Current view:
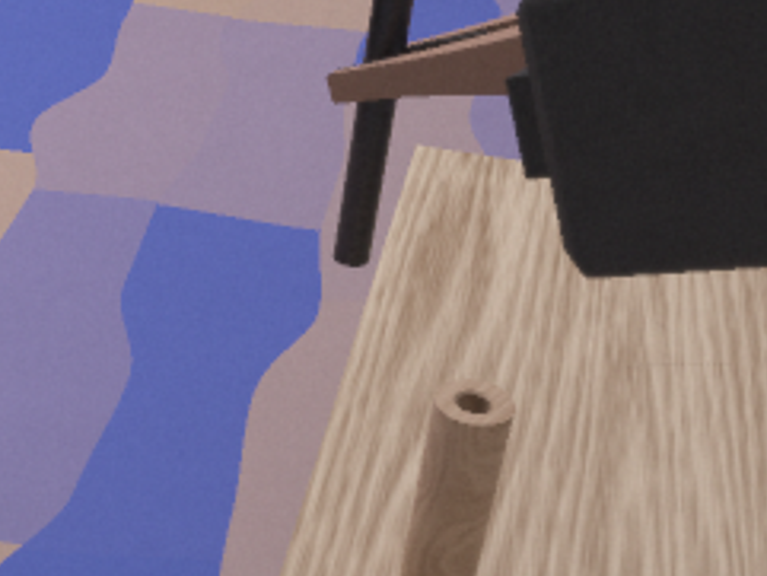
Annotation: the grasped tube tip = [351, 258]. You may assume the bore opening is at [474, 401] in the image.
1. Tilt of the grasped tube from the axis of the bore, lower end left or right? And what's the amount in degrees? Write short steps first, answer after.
Lower end at [351, 258]
30 mm back along its center line: [378, 93]
If it were straight, that would be at [374, 95]
The difference has a component of 3.2 px right
At about 6.12 px/mm, that's 3.2 / 6.12 = 0.5 mm
Its upper end leans asin(0.5 / 30) = 1° that way, so its lower end points left
=> left, 1°

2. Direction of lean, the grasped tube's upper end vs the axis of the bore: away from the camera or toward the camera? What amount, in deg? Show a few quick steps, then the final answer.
If it were straight, the grasped tube would be seen about 62° from end-on
It's seen about 63° from end-on
Its upper end leans 63 - 62 = 1° away from the camera, so its lower end points toward the camera
=> away, 1°

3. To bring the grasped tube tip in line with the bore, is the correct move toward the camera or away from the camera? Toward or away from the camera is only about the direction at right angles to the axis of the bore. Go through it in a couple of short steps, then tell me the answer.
Lower end at [351, 258], bore at [474, 401]
Gap along the axis ≈ 35.7 mm
Pushed straight in, it lands at [327, 424]
Its miss has a component of 45.4 px toward the camera
Scale that way ≈ 2.88 px/mm
Offset = 45.4 / 2.88 = 15.8 mm
=> away

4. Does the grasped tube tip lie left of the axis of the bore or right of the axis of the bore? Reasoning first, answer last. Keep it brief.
Lower end at [351, 258], bore at [474, 401]
Gap along the axis ≈ 35.7 mm
Pushed straight in, it lands at [327, 424]
Its miss has a component of 140.7 px left
Scale that way ≈ 5.2 px/mm
Offset = 140.7 / 5.2 = 27.1 mm
=> left

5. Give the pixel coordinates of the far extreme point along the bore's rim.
[475, 392]

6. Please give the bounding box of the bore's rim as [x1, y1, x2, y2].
[457, 391, 492, 412]

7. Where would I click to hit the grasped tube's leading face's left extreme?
[333, 255]

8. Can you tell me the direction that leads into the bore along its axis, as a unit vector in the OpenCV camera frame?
[-0.04, 0.76, 0.65]

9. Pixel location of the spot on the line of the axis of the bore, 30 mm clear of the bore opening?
[503, 266]

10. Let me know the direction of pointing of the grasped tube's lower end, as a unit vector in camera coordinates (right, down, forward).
[-0.07, 0.78, 0.62]
